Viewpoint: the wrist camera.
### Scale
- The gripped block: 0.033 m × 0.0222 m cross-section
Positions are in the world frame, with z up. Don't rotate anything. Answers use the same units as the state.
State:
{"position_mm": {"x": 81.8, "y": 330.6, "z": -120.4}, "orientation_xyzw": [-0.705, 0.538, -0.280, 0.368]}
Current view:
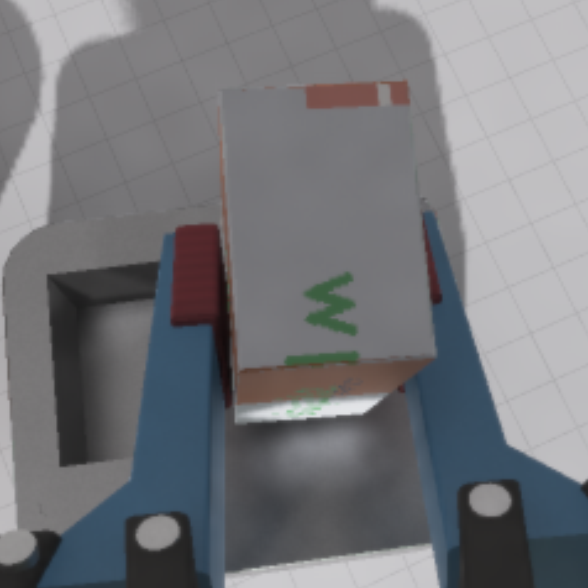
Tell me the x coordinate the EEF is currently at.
81.8
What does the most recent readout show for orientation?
[-0.705, 0.538, -0.280, 0.368]
